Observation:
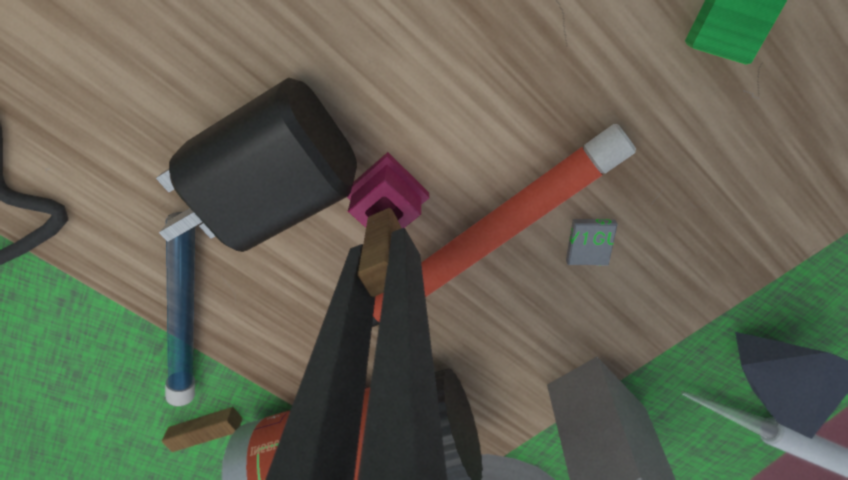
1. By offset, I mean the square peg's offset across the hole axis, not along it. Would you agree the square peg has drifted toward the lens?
No

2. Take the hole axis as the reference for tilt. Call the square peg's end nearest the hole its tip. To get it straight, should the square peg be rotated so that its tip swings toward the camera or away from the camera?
Toward the camera

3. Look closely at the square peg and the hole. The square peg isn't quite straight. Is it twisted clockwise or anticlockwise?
clockwise
